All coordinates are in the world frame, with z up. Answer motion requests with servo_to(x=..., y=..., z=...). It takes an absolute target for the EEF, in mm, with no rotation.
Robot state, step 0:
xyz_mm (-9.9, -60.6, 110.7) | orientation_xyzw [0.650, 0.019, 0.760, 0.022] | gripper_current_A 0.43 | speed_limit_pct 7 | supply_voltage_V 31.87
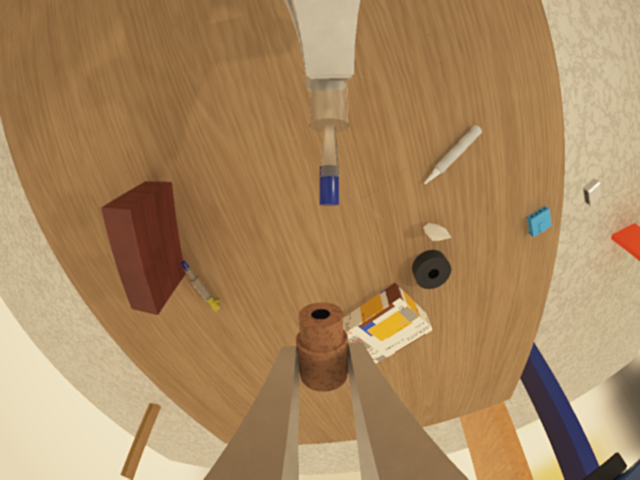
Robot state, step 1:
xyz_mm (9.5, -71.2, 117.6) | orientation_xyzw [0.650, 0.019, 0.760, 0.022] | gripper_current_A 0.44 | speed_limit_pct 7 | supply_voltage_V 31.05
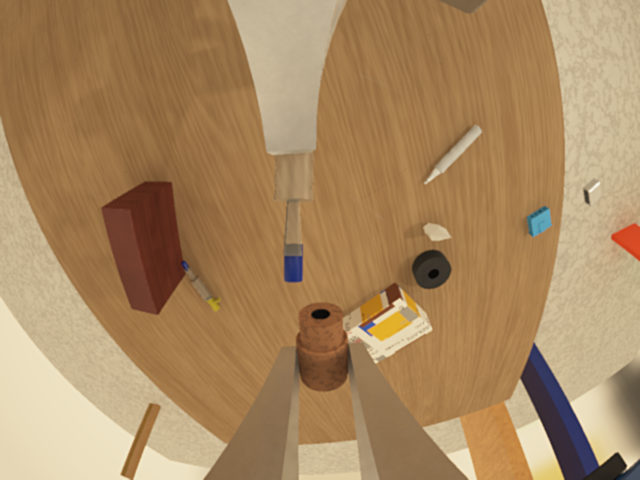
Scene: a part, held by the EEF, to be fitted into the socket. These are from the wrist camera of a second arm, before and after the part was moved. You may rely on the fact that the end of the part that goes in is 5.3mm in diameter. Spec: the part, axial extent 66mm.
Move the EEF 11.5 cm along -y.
servo_to(x=9.5, y=-186.2, z=117.6)
